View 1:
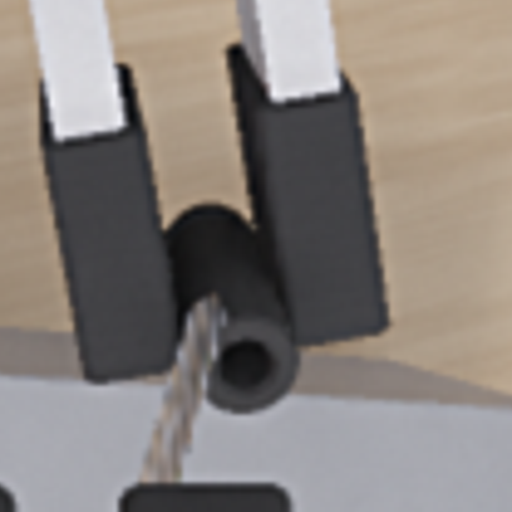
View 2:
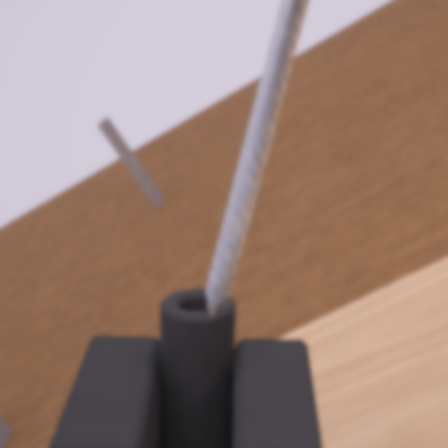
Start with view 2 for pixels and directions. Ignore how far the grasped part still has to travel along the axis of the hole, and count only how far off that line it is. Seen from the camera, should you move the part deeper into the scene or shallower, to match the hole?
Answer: Deeper

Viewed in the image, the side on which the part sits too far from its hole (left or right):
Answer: Right

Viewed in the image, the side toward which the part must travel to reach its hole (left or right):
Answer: Left

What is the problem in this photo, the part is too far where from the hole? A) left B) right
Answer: B

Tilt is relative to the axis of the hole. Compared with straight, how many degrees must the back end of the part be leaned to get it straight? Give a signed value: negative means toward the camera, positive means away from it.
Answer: +3°

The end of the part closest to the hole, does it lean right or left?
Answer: It leans left.
